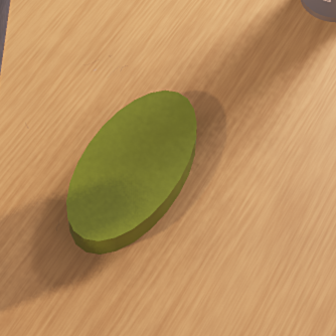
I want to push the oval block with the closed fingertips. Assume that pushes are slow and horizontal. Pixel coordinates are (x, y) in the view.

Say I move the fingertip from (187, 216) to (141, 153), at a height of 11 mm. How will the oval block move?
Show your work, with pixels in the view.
In the view, it goes mostly up.
The center of mass is at (134, 168).
The push's line passes right of the center of mass.
Pushing up, right of the center of mass, turns it counterclockwise.
Answer: It slides, and turns counterclockwise by about 25° (seen from above).
